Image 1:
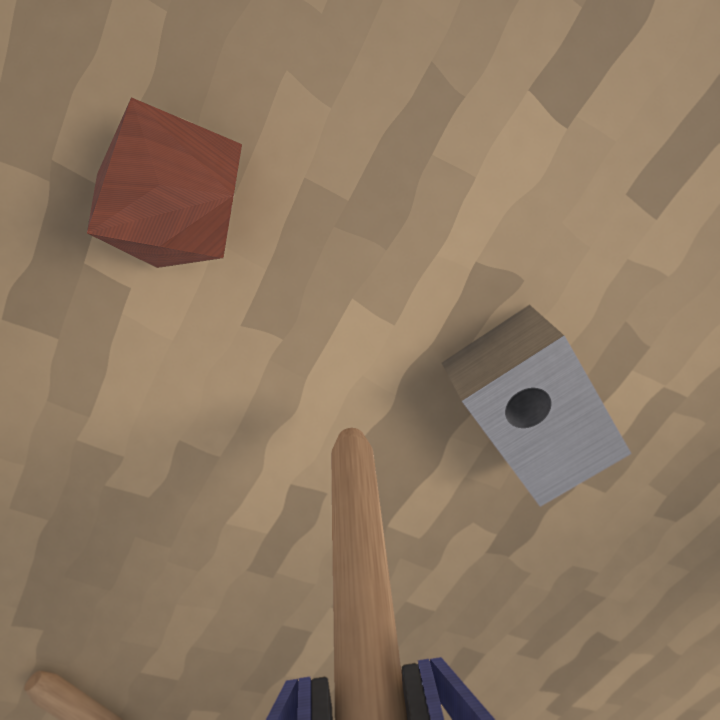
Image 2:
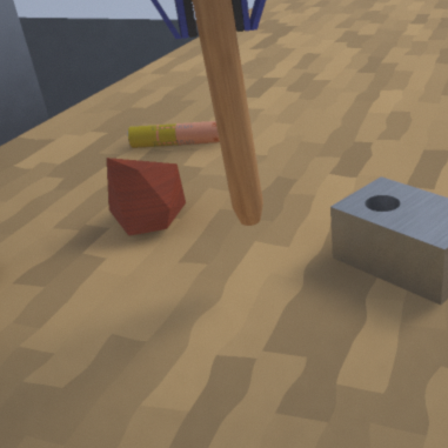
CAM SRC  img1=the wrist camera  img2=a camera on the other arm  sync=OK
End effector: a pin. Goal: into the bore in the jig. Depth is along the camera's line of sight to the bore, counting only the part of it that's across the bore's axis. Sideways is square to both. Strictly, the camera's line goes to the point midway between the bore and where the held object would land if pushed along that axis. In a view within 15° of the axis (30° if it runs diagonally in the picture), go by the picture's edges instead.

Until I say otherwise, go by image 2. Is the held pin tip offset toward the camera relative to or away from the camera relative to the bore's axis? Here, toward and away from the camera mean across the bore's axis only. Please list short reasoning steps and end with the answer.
Image 2: tip at [250, 220], bore at [382, 203]
Image 1: tip at [351, 438], bore at [528, 408]
Let g be the gap along the axis, d the offset away from image 2's camera, and s the offset to the right in image 2
s ≈ -42.2 mm
In image 2 it looks -5.2 mm out along the axis: 0.88 g + 0.47 d + 0.06 s = -5.2
In image 1 it looks -16.4 mm out along the axis: 0.64 g - 0.5 d + 0.58 s = -16.4
Solving: g = 3.3 mm, d = -11.9 mm
So: toward

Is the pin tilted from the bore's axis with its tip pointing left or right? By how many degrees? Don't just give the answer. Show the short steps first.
Tip at [250, 220]
50 mm back along its center line: [222, 58]
If it were straight, that would be at [229, 55]
The difference has a component of 6.5 px left
At about 3.81 px/mm, that's 6.5 / 3.81 = 1.7 mm
Its rear end leans asin(1.7 / 50) = 2° that way, so its tip points right
So: right, 2 degrees

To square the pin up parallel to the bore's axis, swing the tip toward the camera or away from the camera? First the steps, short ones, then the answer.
Tip at [250, 220]
50 mm back along its center line: [222, 58]
If it were straight, that would be at [229, 55]
The difference has a component of 2.2 px toward the camera
At about 1.08 px/mm, that's 2.2 / 1.08 = 2.0 mm
Its rear end leans asin(2.0 / 50) = 2° that way, so its tip points away from the camera
So: toward
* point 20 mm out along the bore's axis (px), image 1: [565, 459]
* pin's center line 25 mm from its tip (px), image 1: [356, 519]
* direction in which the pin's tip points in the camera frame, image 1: [-0.07, -0.48, 0.88]
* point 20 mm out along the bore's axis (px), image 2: [382, 146]
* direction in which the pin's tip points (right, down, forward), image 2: [0.08, 0.82, 0.57]
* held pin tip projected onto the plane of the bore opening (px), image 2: [251, 229]
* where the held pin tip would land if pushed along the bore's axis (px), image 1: [350, 431]
